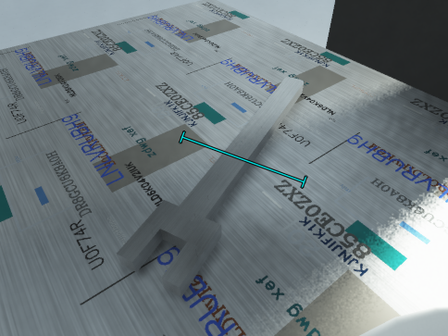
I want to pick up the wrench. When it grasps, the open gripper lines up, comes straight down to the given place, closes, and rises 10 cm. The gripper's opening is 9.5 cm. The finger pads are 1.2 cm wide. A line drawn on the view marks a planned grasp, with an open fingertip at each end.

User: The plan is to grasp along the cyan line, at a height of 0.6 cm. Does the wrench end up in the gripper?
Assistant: Yes.
